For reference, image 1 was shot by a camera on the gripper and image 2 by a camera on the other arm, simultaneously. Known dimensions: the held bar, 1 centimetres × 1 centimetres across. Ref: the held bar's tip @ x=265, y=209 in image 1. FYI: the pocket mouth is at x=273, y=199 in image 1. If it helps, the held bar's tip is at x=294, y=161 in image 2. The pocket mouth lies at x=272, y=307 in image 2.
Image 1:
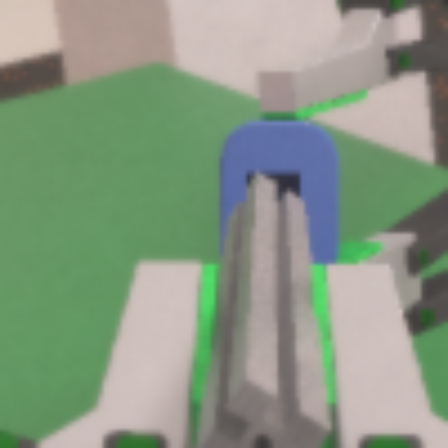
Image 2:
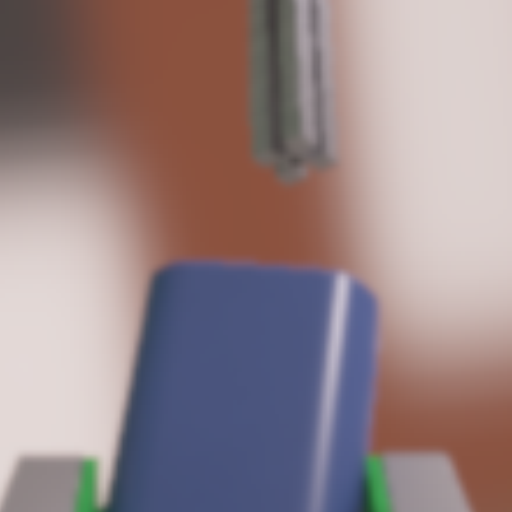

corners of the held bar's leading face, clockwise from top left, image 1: x=257, y=171, x=304, y=200, x=274, y=247, x=227, y=218
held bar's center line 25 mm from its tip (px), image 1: x=265, y=243
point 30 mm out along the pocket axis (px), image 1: x=273, y=210
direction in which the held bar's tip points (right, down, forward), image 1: [0.02, -0.06, 1.00]
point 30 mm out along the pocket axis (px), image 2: x=296, y=142
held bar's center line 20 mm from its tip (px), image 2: x=291, y=62
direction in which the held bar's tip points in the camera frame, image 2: [-0.01, 0.83, -0.56]
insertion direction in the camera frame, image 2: [-0.15, 0.83, -0.54]
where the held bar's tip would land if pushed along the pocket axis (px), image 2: x=273, y=312
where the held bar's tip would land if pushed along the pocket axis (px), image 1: x=266, y=199
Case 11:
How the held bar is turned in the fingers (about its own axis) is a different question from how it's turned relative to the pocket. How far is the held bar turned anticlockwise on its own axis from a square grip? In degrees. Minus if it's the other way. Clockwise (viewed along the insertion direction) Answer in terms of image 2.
-32
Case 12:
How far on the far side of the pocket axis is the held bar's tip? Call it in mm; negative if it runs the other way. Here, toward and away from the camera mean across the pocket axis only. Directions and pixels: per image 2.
1.4
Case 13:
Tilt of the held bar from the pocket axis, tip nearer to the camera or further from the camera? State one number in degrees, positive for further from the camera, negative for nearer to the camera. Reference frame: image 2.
-1
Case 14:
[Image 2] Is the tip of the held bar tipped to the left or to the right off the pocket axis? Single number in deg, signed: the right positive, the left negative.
8
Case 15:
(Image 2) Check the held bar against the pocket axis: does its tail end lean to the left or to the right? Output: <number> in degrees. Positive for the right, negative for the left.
-8
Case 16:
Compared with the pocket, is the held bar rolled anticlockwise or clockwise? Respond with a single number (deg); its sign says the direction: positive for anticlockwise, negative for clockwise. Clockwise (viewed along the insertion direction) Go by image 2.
-32
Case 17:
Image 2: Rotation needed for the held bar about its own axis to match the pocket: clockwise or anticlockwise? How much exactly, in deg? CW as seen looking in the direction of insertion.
32 degrees anticlockwise
